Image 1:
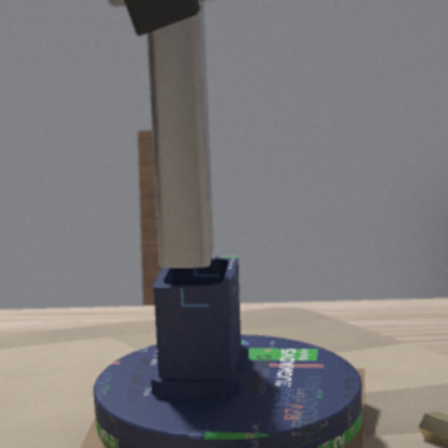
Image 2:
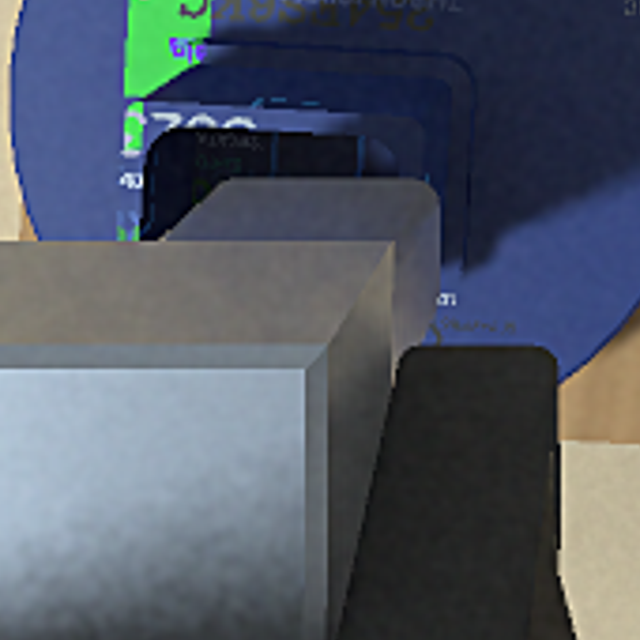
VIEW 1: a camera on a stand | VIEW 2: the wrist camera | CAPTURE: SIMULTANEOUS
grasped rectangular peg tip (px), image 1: (187, 255)
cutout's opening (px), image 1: (196, 271)
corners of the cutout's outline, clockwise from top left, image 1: (173, 258), (231, 258), (221, 285), (160, 285)
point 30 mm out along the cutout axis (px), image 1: (191, 158)
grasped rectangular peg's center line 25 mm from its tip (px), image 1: (182, 159)
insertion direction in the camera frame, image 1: [0.08, 0.94, 0.32]
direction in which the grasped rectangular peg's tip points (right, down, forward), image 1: [0.08, 0.94, 0.32]
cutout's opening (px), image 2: (268, 218)
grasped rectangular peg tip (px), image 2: (323, 253)
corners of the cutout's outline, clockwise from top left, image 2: (146, 122), (402, 137), (391, 313), (135, 298)
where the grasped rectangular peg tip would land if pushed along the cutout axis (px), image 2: (334, 238)
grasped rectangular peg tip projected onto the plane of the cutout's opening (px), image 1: (188, 278)
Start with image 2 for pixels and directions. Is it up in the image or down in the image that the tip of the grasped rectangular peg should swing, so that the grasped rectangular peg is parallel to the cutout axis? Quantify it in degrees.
0 degrees
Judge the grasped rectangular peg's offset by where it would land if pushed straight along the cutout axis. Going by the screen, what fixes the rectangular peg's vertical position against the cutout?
Bring it higher
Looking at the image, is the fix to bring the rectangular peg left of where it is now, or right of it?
The fix is to bring it left.
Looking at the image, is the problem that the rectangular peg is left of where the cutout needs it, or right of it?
It's right of it.
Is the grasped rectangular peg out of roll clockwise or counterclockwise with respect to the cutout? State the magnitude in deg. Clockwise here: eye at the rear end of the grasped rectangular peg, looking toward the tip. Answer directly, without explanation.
3 degrees counterclockwise
